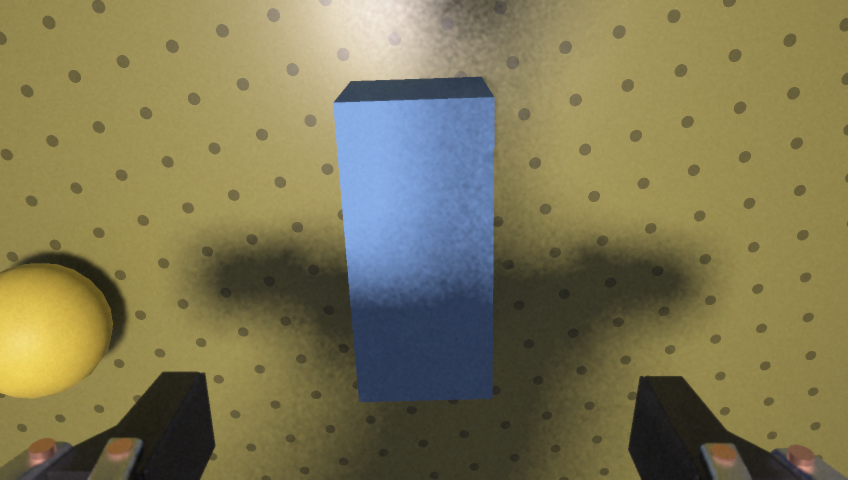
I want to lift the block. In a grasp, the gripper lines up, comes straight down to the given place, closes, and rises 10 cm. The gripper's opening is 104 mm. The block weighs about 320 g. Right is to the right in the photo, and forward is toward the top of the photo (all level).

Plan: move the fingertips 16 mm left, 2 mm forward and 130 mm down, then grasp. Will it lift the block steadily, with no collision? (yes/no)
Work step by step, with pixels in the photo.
Open fingertips: (267, 220) and (505, 222)
Their height above the table: 10 mm
Way in: clear.
The fingers overlap it by 44 mm from their tips.
Width at the pads: 54 mm
Once gripped, the pads press on it head-on.
Weight: about 320 g
Center of mass: (420, 238), 1 mm horizontally from the middle of where it's gripped
The pads can hold that.
Answer: yes

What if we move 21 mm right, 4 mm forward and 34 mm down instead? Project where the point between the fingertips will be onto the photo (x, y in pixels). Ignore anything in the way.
(494, 327)

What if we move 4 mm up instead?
(422, 423)

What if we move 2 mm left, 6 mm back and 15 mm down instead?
(415, 395)

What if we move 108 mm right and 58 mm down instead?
(750, 303)

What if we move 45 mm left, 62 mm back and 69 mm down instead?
(307, 433)
